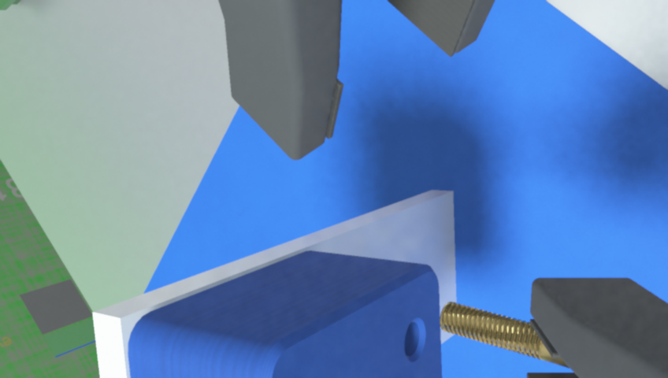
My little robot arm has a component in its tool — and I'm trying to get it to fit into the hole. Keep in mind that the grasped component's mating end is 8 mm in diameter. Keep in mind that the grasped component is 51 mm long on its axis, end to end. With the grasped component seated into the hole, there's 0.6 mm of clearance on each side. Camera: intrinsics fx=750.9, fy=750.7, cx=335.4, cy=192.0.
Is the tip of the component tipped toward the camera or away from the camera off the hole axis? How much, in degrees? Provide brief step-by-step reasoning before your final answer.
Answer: If it were straight, the component would be seen about 65° from end-on
It's seen about 61° from end-on
Its tail end leans 65 - 61 = 4° toward the camera, so its tip points away from the camera
So: Away, 4°
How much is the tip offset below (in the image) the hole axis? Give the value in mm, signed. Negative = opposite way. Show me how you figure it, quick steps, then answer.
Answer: Tip at (447, 316), hole at (415, 339)
Gap along the axis ≈ 9.8 mm
Pushed straight in, it lands at (413, 310)
Its miss has a component of 28.4 px up in the image
Scale that way ≈ 3.85 px/mm
Offset = 28.4 / 3.85 = 7.4 mm
So: -7.4
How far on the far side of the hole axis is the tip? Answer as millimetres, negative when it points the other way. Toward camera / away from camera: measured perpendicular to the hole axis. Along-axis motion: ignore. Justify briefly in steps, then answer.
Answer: Tip at (447, 316), hole at (415, 339)
Gap along the axis ≈ 9.8 mm
Pushed straight in, it lands at (413, 310)
Its miss has a component of 6.1 px toward the camera
Scale that way ≈ 1.78 px/mm
Offset = 6.1 / 1.78 = 3.4 mm
So: -3.4
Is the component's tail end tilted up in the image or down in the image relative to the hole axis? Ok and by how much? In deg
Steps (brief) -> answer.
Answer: Tip at (447, 316)
20 mm back along its center line: (519, 336)
If it were straight, that would be at (523, 328)
The difference has a component of 8.7 px down in the image
At about 4.23 px/mm, that's 8.7 / 4.23 = 2.1 mm
Its tail end leans asin(2.1 / 20) = 6° that way, so its tip points up in the image
So: Down, 6°
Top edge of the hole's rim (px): (417, 322)
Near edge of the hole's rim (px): (407, 338)
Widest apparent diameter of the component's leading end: 30 px
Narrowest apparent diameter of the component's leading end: 15 px
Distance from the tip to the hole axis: 8.1 mm
